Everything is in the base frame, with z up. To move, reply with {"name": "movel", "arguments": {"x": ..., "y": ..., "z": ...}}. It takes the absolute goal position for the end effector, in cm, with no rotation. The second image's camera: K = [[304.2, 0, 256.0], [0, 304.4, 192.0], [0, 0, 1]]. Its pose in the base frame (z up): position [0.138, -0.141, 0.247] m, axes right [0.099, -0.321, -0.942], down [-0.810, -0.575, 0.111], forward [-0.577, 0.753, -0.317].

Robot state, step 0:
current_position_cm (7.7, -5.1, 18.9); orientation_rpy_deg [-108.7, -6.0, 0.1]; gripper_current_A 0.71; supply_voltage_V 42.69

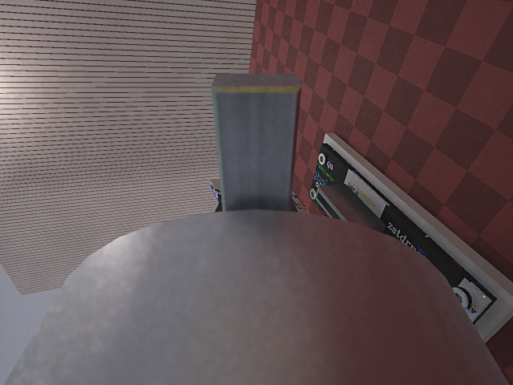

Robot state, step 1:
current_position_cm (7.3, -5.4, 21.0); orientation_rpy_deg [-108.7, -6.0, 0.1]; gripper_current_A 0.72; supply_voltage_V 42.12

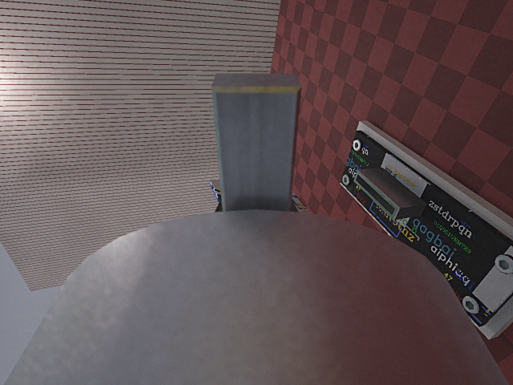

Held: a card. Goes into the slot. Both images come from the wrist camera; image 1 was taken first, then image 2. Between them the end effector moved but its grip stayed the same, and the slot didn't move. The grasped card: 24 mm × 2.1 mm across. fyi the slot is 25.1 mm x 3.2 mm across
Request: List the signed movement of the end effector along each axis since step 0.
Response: (-0.4, -0.3, 2.1)

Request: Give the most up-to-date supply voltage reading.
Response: 42.12 V

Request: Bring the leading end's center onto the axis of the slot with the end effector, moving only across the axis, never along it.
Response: {"name": "movel", "arguments": {"x": 7.3, "y": -5.7, "z": 21.0}}
